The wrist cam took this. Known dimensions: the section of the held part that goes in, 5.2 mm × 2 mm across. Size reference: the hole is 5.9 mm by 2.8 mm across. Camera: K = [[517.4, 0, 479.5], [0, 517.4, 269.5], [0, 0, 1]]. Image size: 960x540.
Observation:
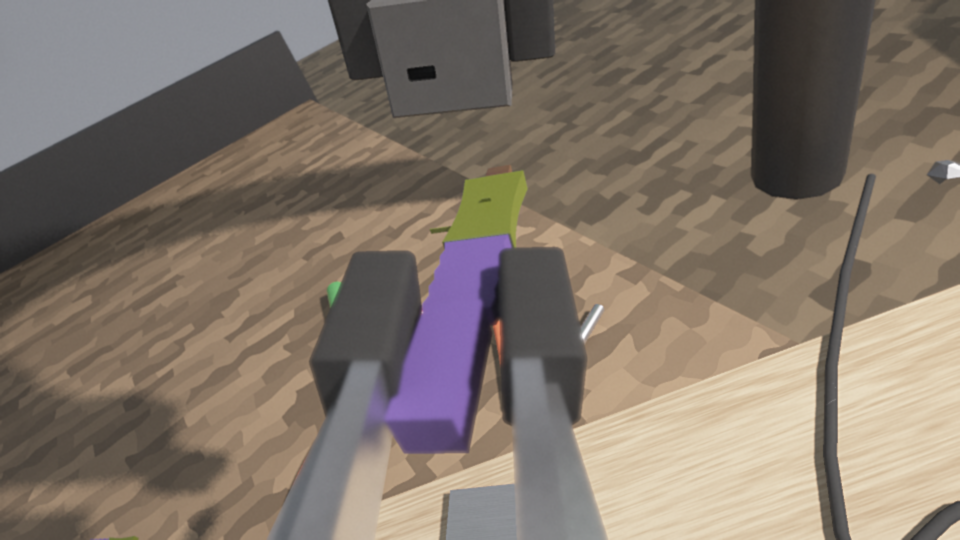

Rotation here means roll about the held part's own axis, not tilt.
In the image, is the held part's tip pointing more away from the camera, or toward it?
away

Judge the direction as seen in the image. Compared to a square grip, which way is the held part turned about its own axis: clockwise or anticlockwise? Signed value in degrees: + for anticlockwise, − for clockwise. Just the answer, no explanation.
+13.1

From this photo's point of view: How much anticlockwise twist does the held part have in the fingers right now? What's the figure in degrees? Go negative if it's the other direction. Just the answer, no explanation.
+13.1

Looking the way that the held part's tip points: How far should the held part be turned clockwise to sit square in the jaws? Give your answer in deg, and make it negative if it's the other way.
+13.1

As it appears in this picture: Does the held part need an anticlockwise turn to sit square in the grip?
no
